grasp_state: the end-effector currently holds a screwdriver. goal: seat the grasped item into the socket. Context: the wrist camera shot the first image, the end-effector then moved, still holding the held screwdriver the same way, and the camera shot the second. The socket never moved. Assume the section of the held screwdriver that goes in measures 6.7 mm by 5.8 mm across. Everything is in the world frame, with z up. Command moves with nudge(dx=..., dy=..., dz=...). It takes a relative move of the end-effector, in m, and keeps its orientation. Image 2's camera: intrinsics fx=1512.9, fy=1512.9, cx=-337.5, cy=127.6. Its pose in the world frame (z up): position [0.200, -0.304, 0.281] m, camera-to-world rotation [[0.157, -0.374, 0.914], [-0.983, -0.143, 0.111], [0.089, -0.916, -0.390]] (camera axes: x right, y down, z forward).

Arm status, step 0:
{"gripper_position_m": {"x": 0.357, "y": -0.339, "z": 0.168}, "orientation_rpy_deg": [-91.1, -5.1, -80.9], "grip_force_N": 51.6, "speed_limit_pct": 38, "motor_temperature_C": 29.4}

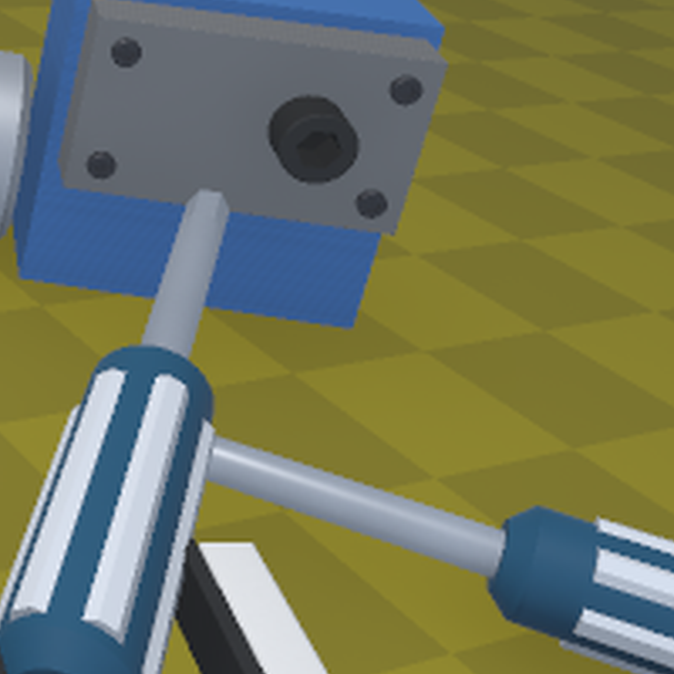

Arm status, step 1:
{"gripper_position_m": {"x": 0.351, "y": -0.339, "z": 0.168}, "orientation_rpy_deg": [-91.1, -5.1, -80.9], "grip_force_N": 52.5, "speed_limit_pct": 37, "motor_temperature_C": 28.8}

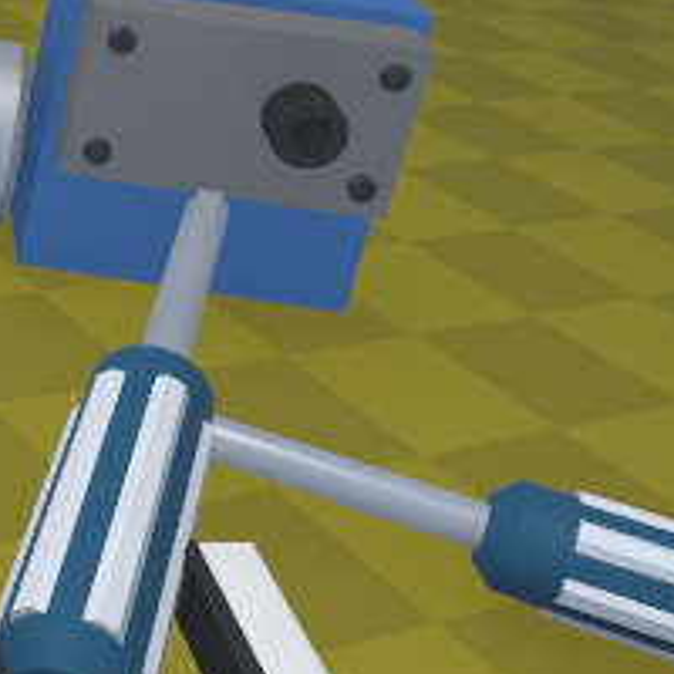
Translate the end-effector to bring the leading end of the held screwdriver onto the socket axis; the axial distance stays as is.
nudge(dx=0.000, dy=-0.016, dz=0.010)
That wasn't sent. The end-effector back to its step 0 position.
nudge(dx=0.006, dy=0.000, dz=0.000)
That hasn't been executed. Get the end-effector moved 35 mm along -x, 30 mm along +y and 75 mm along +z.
nudge(dx=-0.035, dy=0.030, dz=0.075)
